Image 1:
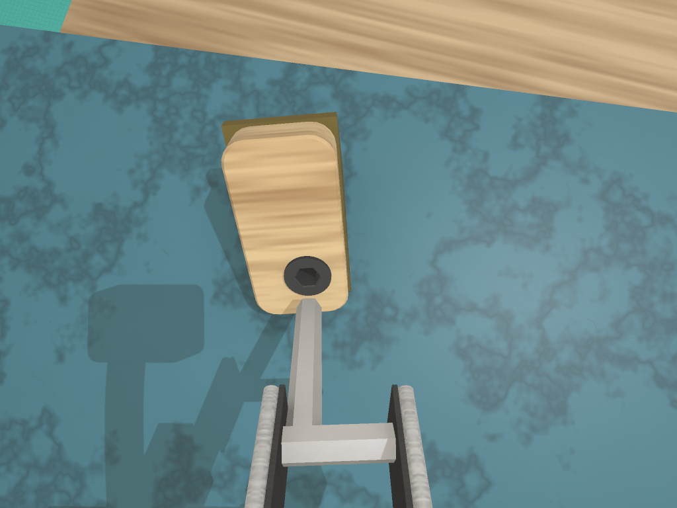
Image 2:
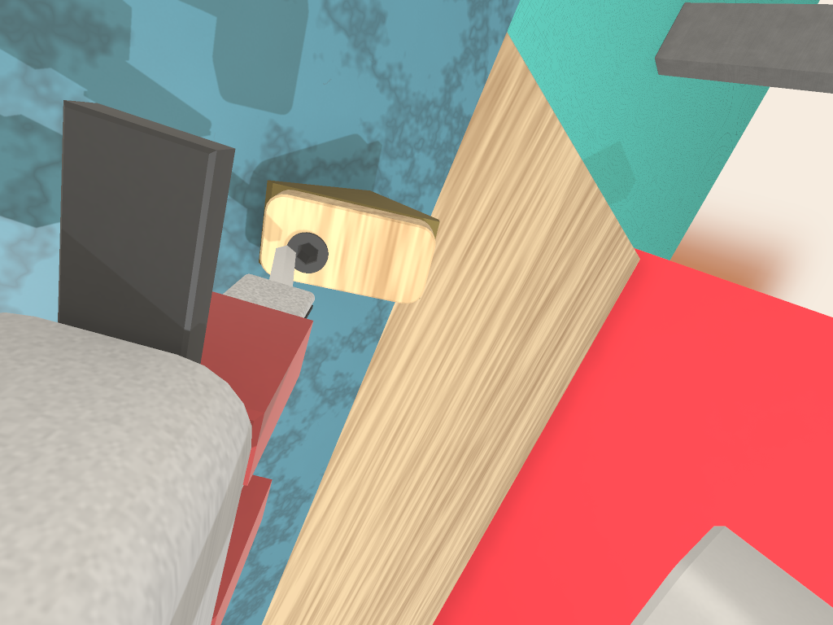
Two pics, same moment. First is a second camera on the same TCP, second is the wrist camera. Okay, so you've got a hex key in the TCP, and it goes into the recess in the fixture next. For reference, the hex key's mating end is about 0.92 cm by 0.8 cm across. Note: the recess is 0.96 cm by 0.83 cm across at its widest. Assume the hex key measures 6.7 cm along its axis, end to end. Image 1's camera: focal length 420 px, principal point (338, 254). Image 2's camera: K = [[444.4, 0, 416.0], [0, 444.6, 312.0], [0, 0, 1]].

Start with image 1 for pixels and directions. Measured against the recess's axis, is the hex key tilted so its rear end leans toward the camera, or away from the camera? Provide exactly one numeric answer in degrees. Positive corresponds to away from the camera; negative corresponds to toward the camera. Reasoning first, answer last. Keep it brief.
If it were straight, the hex key would be seen about 42° from end-on
It's seen about 32° from end-on
Its rear end leans 42 - 32 = 10° toward the camera, so its leading end points away from the camera
=> -10
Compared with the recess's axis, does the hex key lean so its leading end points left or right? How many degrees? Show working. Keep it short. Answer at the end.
Leading end at (309, 306)
50 mm back along its center line: (304, 408)
If it were straight, that would be at (300, 430)
The difference has a component of 2.5 px right
At about 3.72 px/mm, that's 2.5 / 3.72 = 0.7 mm
Its rear end leans asin(0.7 / 50) = 1° that way, so its leading end points left
=> 1 deg left
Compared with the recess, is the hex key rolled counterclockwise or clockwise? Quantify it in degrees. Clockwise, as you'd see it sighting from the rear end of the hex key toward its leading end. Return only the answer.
5 deg clockwise
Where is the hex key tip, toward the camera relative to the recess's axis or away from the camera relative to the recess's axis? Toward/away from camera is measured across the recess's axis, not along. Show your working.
Image 1: leading end at (309, 306), recess at (307, 277)
Image 2: leading end at (285, 255), recess at (306, 253)
Let g be the gap along the axis, d the offset away from image 1's camera, and s the offset to the right in image 1
s ≈ 1.4 mm
In image 1 it looks 10.8 mm out along the axis: 0.62 g + 0.78 d - 0.01 s = 10.8
In image 2 it looks -6.9 mm across the axis (right is positive): -0.98 d + 0.22 s = -6.9
Solving: g = 8.2 mm, d = 7.4 mm
=> away
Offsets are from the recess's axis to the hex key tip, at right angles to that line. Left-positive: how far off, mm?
-1.4 mm
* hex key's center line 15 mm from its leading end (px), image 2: (282, 269)
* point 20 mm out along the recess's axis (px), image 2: (297, 267)
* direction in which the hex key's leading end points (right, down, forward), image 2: [-0.20, -0.46, 0.86]
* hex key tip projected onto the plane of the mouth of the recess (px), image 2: (289, 250)
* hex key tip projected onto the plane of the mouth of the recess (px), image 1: (310, 292)
